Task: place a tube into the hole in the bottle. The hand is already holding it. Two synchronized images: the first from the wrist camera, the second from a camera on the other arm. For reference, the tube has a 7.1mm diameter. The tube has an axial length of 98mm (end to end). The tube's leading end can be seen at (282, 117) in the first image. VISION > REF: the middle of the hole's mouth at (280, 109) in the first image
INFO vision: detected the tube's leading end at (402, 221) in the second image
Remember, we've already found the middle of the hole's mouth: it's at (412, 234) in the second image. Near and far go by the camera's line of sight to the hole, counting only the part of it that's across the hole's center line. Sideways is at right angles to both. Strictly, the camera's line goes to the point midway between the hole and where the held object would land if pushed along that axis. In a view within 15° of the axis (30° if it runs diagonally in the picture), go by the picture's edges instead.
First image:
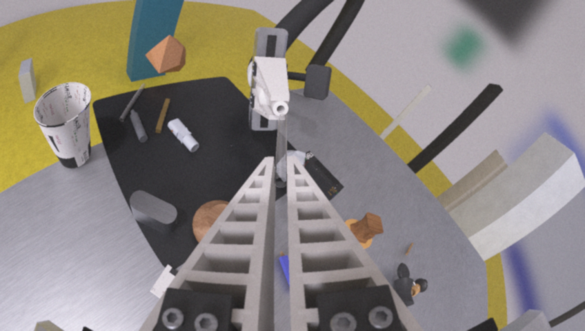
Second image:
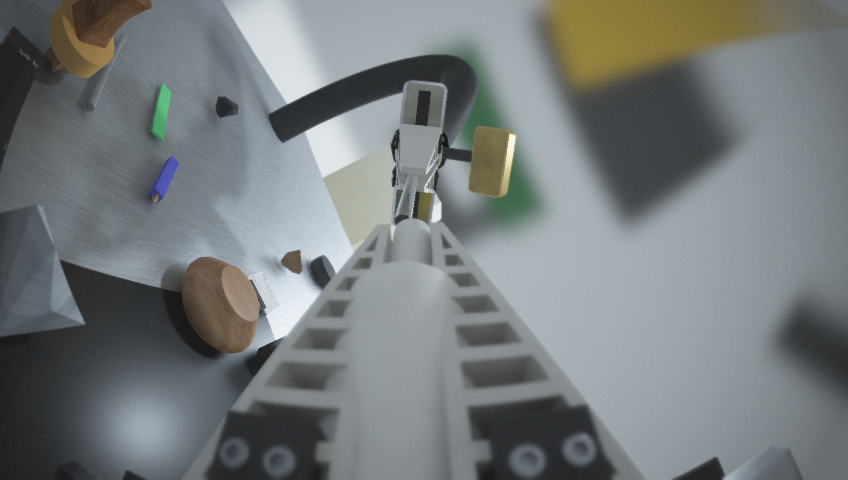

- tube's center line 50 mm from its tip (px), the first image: (281, 141)
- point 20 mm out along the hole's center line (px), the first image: (284, 116)
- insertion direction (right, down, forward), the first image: [-0.23, -0.53, 0.81]
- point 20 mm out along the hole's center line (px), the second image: (414, 210)
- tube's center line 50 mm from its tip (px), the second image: (409, 192)
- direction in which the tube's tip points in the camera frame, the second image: [0.01, 0.38, -0.92]
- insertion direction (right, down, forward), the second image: [0.01, 0.55, -0.84]
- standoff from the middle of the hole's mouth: 9 mm
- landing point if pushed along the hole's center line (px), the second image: (400, 232)
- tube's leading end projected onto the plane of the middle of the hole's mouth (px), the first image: (281, 113)

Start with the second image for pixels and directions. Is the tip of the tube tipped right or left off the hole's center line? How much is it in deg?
left, 1°

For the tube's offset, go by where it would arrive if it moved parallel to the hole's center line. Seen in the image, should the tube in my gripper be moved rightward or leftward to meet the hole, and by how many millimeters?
Rightward, 5 mm

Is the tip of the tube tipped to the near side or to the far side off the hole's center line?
near side

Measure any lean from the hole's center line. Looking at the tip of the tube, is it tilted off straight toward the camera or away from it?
Toward
